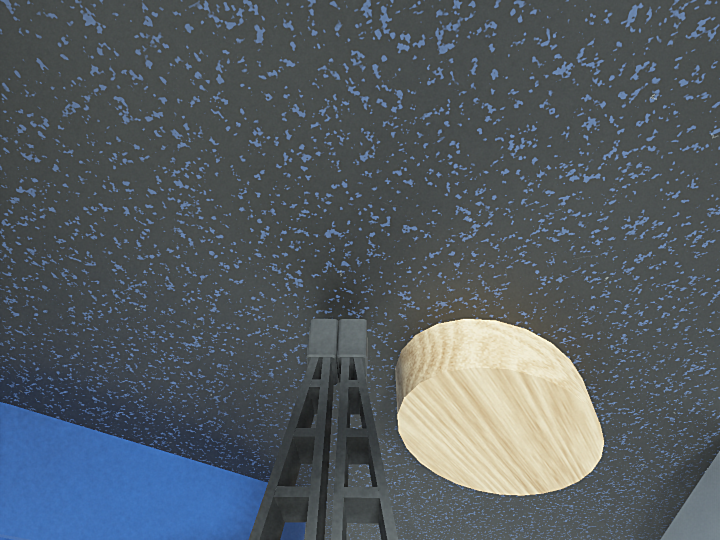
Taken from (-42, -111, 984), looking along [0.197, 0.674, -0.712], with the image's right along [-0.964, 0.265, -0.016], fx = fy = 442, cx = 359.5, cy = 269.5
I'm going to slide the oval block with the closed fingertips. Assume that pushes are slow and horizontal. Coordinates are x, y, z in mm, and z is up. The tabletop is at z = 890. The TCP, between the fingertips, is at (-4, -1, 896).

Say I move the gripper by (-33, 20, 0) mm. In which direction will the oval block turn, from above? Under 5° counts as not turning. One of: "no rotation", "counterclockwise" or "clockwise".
clockwise

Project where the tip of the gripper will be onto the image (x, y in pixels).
(447, 353)

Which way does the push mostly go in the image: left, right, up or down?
right
